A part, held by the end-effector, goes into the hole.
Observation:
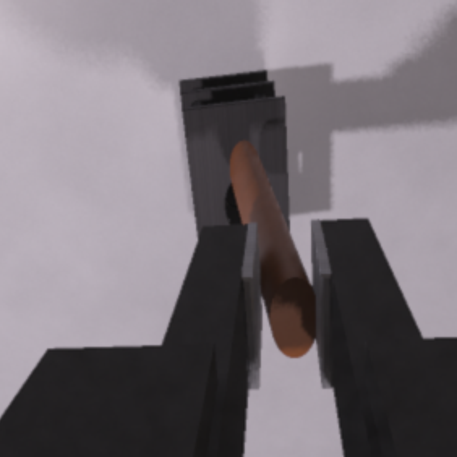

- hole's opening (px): (241, 206)
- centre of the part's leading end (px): (245, 170)
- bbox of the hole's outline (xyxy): [225, 178, 257, 232]
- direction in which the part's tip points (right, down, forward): [-0.06, -0.51, 0.86]
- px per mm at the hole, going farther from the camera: 2.7
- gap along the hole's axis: 0.0186 m
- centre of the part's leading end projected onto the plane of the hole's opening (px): (238, 150)
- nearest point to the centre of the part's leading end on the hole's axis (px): (248, 229)
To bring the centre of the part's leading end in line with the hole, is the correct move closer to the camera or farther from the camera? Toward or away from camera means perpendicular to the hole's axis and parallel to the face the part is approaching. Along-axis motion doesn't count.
farther
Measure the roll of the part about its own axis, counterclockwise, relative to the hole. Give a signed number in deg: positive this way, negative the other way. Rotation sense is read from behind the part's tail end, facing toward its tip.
0
